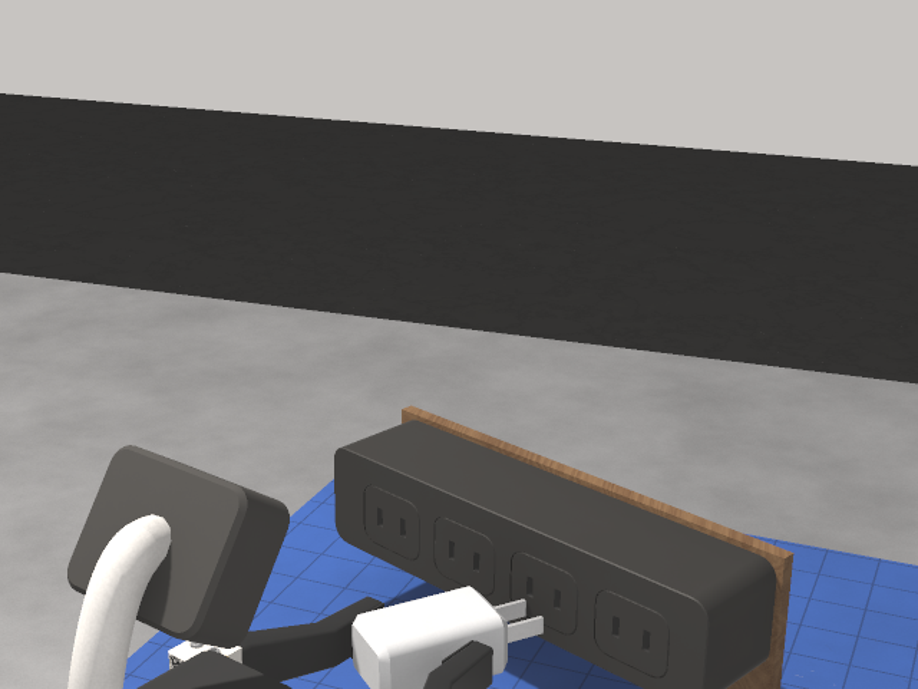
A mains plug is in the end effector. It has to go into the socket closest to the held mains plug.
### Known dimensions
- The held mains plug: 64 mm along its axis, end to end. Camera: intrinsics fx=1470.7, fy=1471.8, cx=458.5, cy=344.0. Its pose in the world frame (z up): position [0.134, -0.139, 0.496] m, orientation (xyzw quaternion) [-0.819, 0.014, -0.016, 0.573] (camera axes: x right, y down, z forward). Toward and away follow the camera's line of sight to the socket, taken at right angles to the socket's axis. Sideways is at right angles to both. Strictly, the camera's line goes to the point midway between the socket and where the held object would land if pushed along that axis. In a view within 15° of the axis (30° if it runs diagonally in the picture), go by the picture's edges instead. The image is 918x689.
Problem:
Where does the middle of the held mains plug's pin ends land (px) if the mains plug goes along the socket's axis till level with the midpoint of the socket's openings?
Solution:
[538, 613]
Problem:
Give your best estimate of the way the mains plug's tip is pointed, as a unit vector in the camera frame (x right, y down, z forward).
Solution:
[0.90, -0.16, 0.41]
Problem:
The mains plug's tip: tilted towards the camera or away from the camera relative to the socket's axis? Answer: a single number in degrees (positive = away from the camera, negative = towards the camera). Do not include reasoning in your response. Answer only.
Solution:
-16
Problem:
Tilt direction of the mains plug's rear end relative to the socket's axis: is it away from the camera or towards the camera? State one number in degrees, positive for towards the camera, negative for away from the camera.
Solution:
-16
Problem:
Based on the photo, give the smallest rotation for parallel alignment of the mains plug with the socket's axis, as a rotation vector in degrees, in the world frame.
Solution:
[-1, 1, 20]
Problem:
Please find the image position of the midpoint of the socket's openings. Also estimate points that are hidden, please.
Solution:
[543, 593]
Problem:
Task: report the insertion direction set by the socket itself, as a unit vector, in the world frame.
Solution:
[0.72, 0.69, 0.00]
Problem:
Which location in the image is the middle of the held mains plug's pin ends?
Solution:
[534, 615]
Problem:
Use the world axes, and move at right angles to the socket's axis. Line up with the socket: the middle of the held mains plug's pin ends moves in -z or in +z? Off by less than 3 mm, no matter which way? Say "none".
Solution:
+z
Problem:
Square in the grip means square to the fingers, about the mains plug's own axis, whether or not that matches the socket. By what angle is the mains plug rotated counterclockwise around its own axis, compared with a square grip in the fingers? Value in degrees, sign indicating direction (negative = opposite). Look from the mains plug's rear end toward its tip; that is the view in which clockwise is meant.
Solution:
0
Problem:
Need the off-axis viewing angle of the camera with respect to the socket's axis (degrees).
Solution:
48 deg
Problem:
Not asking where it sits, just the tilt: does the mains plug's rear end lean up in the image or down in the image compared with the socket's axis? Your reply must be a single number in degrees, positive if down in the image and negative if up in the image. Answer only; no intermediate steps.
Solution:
-12
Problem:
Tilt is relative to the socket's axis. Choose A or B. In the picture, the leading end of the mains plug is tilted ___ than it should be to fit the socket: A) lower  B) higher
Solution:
A
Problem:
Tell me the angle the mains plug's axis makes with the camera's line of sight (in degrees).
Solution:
65 deg
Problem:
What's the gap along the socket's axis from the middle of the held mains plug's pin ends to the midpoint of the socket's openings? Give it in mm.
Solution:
2 mm
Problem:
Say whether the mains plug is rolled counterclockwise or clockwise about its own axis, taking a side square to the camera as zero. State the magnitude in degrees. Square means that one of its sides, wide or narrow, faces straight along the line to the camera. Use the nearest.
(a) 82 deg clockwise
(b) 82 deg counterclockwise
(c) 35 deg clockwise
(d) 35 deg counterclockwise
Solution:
c
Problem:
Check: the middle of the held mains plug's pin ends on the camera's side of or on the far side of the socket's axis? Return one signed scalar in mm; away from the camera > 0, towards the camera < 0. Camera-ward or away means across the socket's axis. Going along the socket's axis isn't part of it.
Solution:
7
